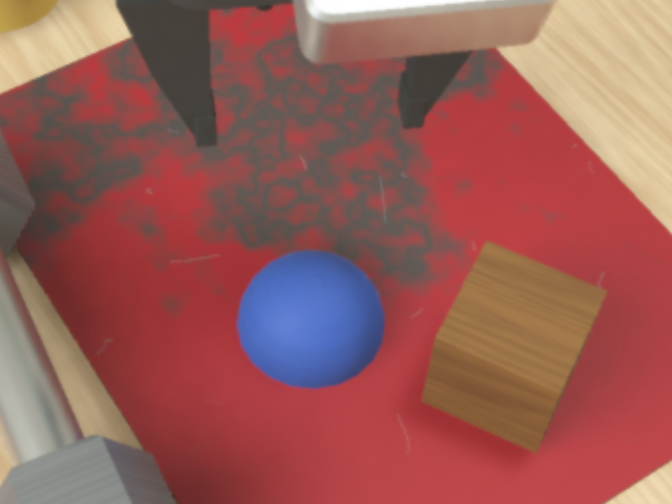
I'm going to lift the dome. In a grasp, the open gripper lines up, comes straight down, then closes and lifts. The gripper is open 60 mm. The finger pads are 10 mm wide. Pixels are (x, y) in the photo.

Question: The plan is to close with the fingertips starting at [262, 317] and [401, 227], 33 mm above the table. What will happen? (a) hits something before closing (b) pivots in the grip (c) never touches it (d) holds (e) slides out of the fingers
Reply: c
